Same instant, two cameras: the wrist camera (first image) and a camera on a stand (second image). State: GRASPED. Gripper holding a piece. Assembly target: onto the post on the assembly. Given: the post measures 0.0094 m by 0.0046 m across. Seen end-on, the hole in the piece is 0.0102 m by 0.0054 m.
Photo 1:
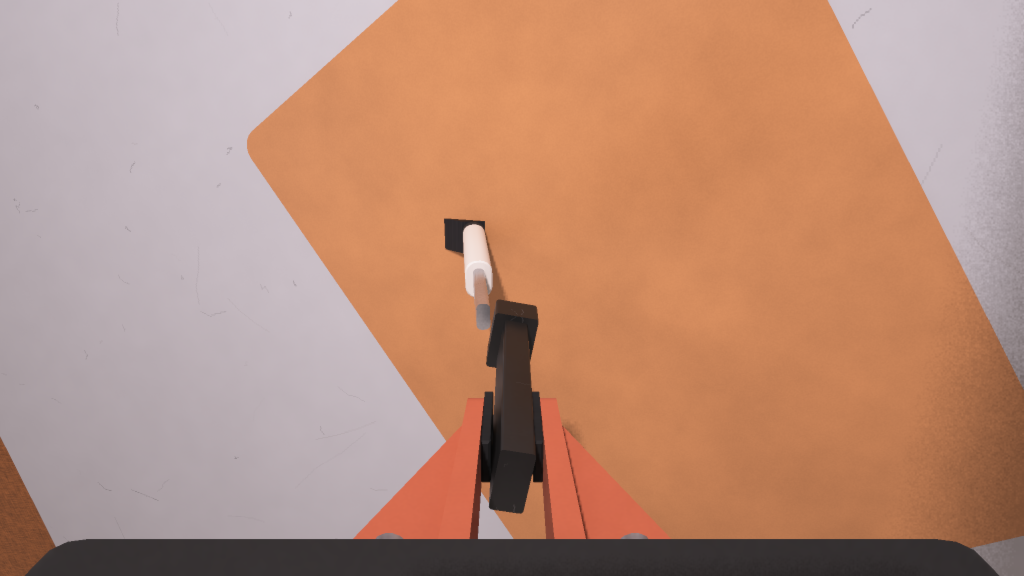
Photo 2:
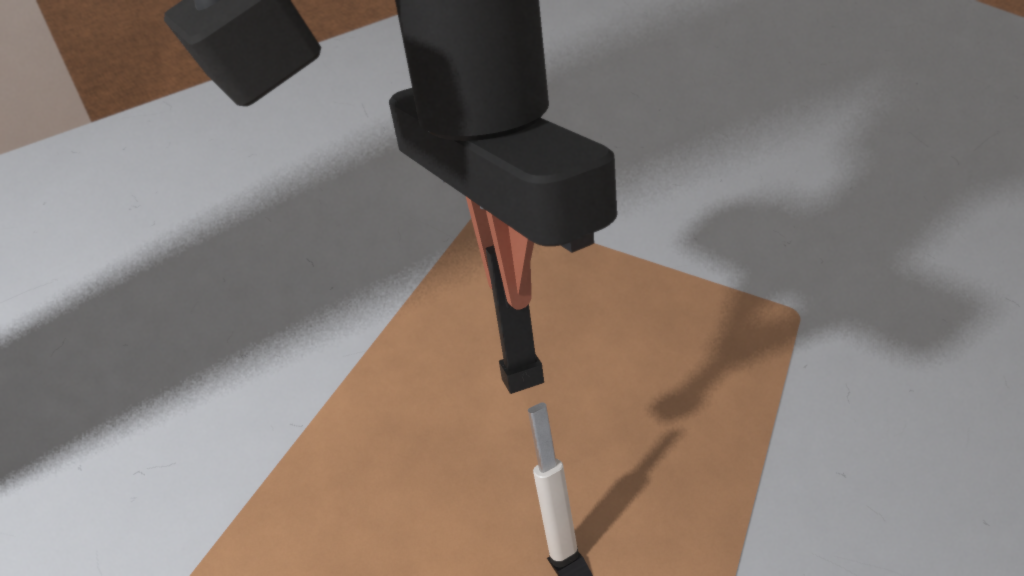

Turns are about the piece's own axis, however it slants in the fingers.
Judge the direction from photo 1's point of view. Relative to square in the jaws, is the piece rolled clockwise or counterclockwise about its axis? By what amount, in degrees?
Clockwise, 10 degrees
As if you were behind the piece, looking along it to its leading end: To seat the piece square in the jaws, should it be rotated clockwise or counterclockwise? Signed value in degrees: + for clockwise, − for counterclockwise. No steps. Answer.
-10
